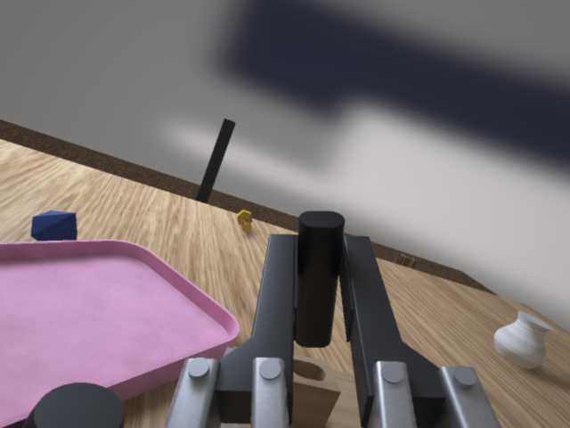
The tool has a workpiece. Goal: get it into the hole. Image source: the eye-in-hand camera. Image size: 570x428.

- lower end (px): [312, 338]
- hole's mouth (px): [307, 370]
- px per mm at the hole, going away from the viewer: 1.4
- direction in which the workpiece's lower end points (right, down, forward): [-0.01, 0.82, 0.57]
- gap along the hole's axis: 14 mm
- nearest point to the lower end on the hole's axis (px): [321, 340]
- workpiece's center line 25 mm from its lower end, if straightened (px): [339, 280]
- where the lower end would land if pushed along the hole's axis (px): [299, 368]
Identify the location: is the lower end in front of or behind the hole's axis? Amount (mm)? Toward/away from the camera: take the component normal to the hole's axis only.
2 mm in front
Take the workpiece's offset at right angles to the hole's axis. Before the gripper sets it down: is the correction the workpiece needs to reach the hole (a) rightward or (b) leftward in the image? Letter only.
a
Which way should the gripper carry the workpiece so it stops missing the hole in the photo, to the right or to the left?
It should carry it to the right.
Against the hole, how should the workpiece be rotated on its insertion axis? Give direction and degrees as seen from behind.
Anticlockwise 9°
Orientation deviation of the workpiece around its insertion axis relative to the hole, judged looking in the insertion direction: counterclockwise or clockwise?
clockwise
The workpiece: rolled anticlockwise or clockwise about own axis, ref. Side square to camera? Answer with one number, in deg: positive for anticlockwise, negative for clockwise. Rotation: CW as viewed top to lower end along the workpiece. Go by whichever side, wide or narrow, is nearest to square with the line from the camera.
5
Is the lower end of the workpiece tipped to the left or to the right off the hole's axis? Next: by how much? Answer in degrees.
12 degrees right
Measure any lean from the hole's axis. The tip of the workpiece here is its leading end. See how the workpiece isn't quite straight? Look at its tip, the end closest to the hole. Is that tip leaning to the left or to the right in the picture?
Right
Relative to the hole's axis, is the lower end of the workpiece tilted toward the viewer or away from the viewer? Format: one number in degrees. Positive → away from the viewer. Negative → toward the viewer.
28
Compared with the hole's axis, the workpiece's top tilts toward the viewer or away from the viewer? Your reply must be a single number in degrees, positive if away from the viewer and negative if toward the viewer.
-28
